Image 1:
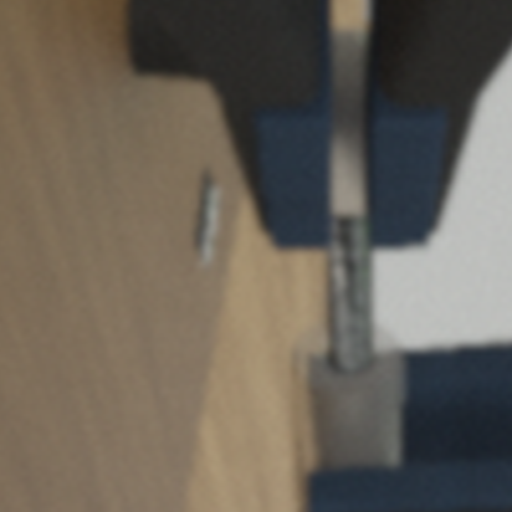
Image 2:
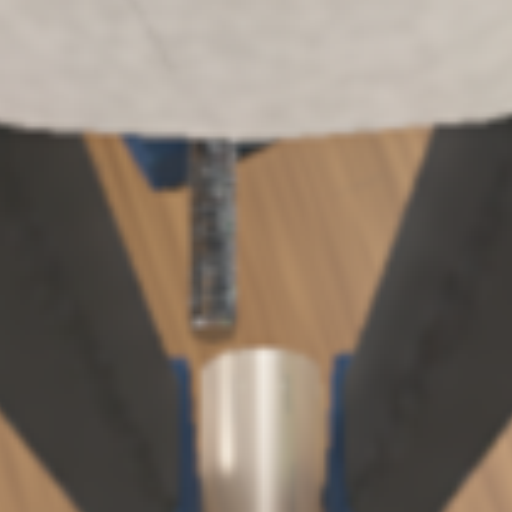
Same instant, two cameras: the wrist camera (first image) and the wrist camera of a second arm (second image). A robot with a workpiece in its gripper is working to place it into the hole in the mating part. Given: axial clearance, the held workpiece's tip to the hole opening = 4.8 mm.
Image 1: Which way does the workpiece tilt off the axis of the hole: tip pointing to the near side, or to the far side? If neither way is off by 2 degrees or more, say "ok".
ok

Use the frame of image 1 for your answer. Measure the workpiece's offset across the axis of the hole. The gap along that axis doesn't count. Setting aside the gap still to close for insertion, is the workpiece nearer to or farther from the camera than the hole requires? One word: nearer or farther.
nearer
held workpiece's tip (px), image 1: (350, 354)
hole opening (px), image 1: (347, 354)
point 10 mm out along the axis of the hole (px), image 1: (348, 288)
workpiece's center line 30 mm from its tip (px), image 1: (349, 129)
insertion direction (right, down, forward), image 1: [-0.03, 0.73, 0.68]
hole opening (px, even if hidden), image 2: (261, 376)
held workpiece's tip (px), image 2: (213, 333)
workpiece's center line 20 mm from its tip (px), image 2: (212, 160)
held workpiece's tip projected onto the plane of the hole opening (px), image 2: (213, 376)
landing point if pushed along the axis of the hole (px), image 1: (349, 386)

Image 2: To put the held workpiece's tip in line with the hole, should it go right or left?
right

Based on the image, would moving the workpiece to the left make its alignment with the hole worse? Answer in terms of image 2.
Yes
